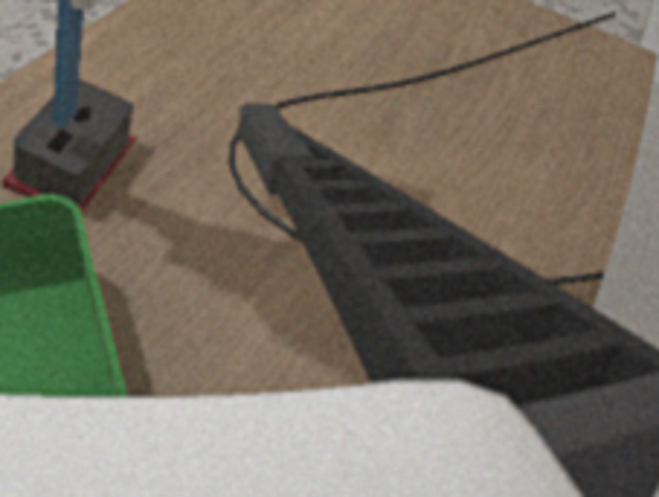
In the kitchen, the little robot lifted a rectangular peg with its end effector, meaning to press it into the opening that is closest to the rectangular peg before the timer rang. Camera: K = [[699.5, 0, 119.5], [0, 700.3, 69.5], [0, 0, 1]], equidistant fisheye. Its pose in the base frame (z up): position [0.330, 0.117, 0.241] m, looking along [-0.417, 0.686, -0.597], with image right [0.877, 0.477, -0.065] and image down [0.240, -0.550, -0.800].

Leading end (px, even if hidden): (64, 119)
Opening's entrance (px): (59, 141)
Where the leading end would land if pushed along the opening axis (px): (63, 137)

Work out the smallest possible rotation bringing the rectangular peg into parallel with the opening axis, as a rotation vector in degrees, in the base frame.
[0, 1, 0]

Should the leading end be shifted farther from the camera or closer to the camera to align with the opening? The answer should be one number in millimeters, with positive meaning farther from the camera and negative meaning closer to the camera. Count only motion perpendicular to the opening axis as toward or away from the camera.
-2.5

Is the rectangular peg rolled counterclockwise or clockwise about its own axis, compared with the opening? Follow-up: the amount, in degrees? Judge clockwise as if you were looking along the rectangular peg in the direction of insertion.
Hard to tell from this view: probably between 18° clockwise and 18° counterclockwise. A closer look or another angle would help.

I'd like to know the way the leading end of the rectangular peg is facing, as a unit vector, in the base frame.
[-0.17, -0.01, -0.99]

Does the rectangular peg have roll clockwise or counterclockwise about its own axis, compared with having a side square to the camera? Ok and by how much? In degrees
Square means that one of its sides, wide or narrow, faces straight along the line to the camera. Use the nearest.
Can't tell exactly from this view: probably between 52° clockwise and 17° clockwise. A closer look or another angle would help.
